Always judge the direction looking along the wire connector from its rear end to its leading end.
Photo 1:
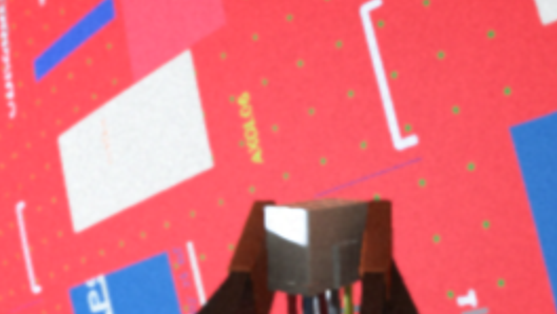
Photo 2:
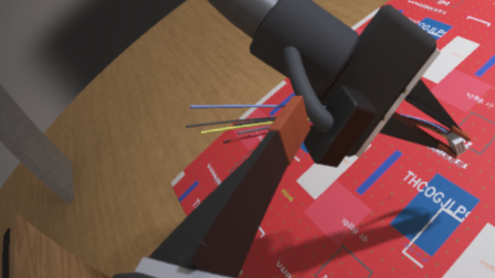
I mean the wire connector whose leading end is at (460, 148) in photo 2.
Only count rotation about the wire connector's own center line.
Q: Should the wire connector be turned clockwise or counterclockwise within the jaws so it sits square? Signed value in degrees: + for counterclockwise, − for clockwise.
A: -31
